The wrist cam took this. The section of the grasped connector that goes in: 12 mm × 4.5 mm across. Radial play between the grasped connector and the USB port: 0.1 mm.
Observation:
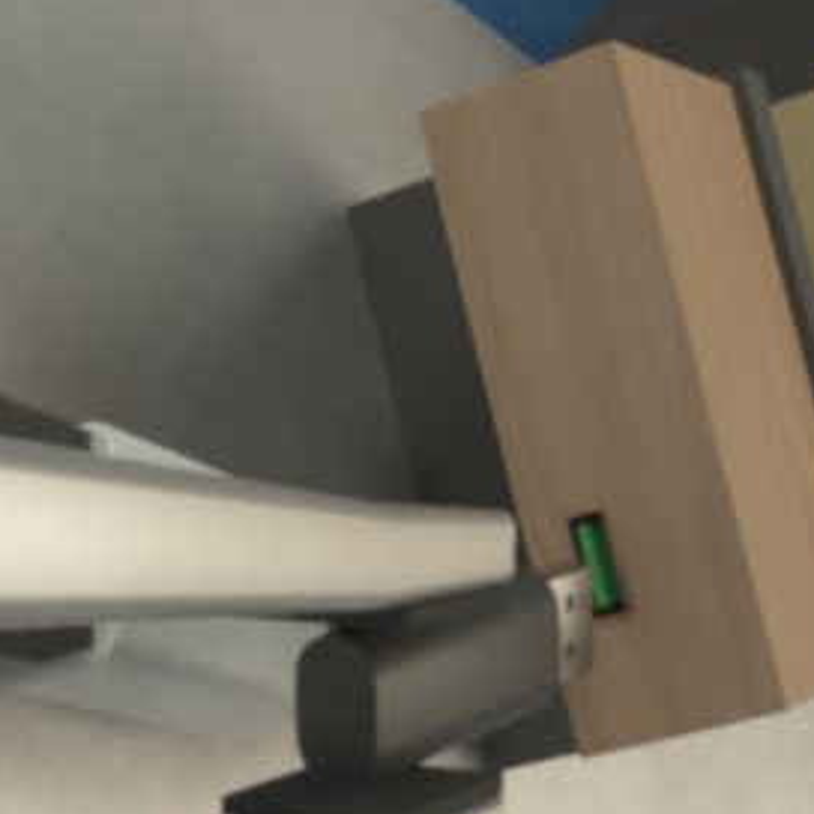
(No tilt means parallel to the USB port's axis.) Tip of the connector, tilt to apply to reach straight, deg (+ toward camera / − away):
-5°
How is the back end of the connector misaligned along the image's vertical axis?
Tilted down
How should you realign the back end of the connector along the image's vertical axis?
Tilt it up
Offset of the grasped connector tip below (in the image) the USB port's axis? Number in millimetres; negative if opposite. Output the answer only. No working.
5
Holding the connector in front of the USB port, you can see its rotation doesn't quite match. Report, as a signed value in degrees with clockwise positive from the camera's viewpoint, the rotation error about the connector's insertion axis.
+17 degrees
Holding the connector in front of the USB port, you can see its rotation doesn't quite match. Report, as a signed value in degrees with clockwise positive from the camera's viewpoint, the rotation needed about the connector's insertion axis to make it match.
-17 degrees
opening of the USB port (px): [596, 565]
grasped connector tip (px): [576, 615]
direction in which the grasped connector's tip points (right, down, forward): [0.42, -0.08, 0.91]
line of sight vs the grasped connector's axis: 31 degrees
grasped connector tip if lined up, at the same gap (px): [571, 570]
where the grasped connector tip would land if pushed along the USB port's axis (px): [601, 608]
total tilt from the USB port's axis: 6 degrees
